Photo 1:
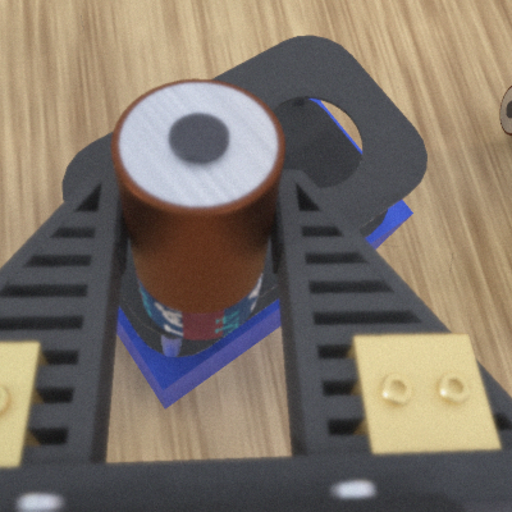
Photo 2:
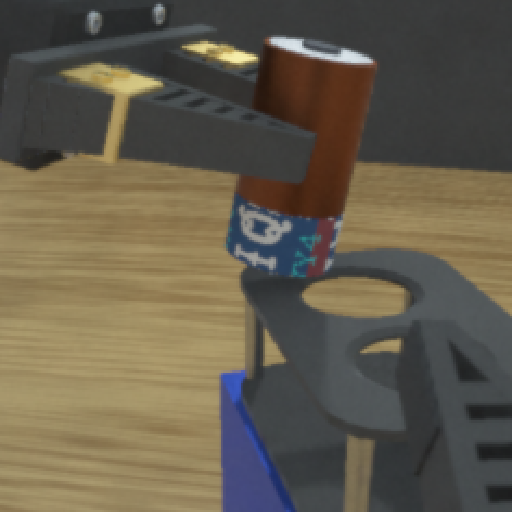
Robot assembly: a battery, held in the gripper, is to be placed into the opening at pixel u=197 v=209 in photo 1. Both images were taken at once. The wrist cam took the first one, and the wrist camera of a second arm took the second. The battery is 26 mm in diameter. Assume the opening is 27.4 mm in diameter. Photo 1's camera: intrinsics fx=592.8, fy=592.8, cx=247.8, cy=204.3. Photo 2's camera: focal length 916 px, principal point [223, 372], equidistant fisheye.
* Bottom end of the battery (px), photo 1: [200, 283]
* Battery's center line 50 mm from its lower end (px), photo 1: [199, 140]
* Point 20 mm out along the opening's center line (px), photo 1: [201, 174]
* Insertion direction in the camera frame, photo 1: [-0.12, 0.38, 0.92]
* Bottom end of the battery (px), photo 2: [278, 255]
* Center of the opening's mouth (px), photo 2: [359, 290]
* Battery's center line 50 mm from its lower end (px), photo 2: [321, 50]
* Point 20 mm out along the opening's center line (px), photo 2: [362, 208]
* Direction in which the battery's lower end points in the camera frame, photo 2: [-0.17, 0.86, 0.47]
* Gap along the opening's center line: 6.3 mm
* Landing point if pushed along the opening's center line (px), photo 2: [277, 279]
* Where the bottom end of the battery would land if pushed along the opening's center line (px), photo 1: [199, 290]

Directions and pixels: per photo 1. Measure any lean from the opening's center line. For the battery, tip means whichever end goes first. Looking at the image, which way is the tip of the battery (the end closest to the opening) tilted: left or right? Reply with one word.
right

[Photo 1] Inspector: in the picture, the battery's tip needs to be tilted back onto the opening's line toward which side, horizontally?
Left

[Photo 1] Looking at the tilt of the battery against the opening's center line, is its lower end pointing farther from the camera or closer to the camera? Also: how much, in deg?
Closer, 10 deg

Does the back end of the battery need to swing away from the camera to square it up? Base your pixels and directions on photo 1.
No

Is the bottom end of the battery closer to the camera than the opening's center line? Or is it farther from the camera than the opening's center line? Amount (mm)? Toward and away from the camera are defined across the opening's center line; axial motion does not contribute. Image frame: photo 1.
Closer, 19.8 mm

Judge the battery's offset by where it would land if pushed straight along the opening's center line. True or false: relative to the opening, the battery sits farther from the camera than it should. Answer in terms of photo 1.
False

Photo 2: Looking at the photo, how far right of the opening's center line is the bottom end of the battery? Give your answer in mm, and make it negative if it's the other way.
-19.4

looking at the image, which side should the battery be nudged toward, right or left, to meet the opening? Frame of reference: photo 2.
right
